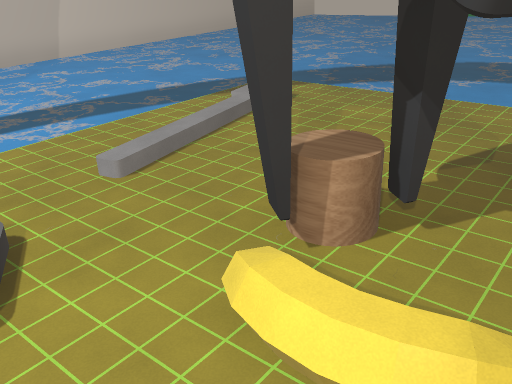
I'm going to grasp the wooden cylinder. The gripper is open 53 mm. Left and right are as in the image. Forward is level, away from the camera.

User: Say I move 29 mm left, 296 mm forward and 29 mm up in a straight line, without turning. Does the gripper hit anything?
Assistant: No
